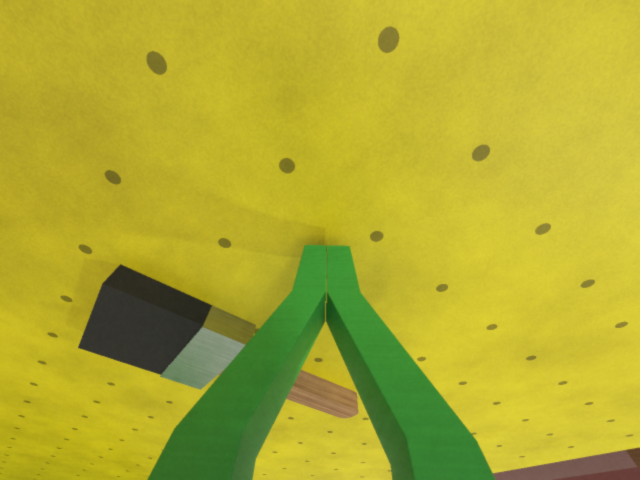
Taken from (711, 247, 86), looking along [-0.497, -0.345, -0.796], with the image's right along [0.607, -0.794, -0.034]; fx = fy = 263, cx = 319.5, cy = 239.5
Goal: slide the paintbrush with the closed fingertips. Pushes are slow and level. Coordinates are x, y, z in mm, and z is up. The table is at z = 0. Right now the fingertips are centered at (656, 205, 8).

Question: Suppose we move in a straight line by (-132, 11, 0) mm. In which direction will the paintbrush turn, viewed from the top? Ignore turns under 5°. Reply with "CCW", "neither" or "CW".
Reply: CCW

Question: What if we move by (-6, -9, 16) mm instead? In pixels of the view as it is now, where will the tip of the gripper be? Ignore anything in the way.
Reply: (335, 310)

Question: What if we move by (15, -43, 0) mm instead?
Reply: (428, 288)
